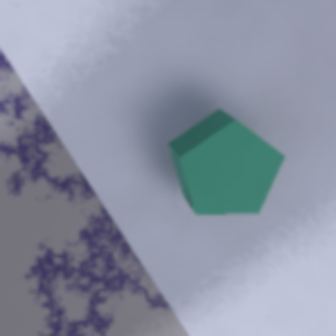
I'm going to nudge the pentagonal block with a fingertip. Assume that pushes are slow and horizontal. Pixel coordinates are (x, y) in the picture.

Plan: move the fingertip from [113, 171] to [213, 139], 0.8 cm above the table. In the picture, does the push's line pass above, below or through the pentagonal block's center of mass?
Above it

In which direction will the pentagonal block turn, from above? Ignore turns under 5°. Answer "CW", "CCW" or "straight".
CW
